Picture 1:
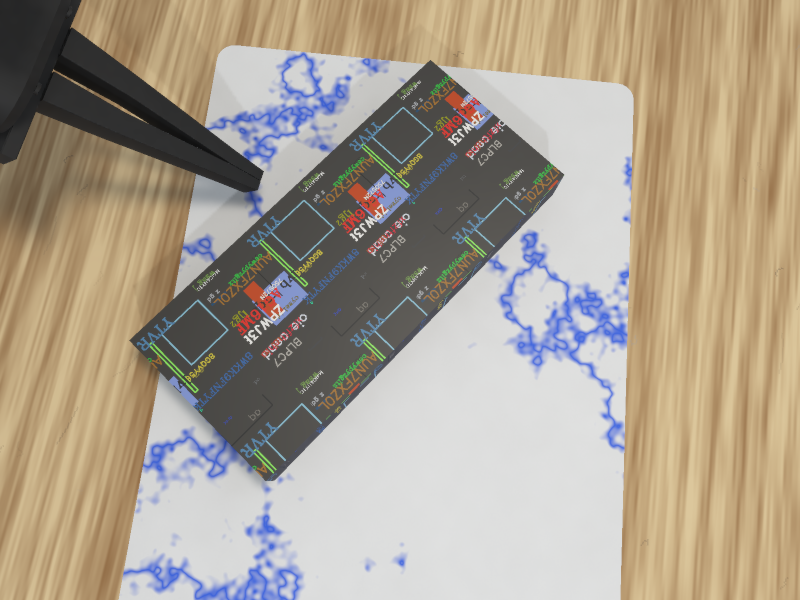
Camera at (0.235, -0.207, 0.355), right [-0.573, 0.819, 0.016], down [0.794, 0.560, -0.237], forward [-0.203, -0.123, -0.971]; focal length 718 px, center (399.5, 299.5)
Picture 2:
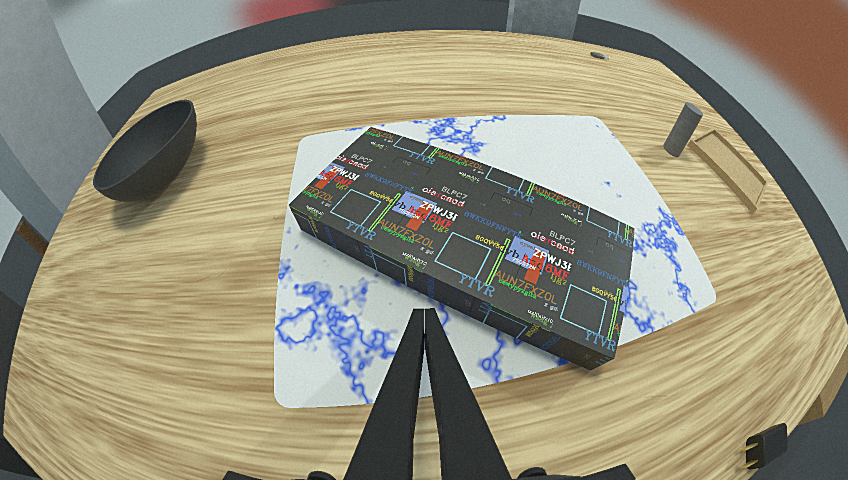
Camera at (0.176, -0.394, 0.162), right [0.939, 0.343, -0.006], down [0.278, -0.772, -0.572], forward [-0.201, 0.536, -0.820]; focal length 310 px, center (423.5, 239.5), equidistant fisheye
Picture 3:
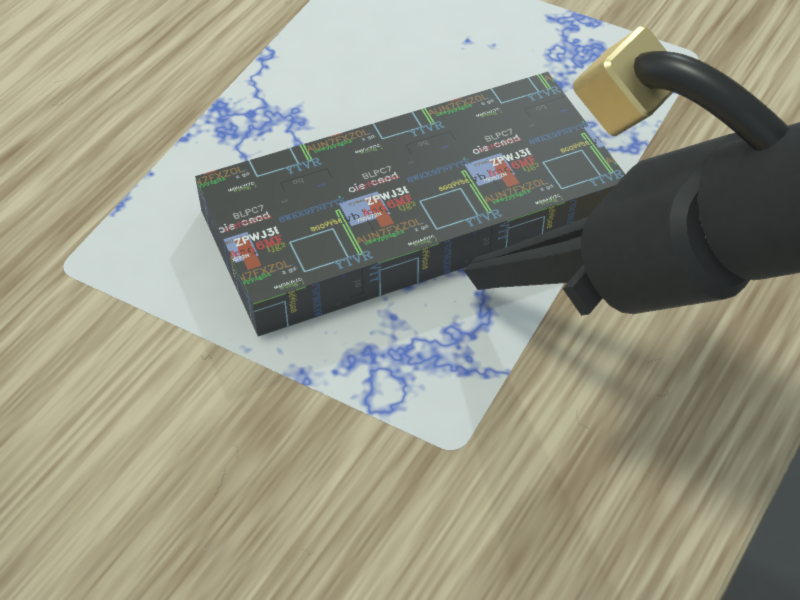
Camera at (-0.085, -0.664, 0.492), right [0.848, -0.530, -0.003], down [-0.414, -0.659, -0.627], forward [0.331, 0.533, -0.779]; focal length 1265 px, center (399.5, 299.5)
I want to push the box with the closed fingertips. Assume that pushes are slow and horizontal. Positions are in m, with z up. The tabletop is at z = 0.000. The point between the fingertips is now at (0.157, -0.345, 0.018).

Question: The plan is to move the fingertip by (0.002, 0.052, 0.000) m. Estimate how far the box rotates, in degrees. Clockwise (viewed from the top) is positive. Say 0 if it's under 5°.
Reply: 0

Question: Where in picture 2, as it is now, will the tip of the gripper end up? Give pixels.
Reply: (459, 239)

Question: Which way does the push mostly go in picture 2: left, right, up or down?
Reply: up

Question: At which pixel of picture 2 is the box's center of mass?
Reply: (467, 227)

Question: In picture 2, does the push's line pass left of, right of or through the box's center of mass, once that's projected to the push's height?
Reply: Through it
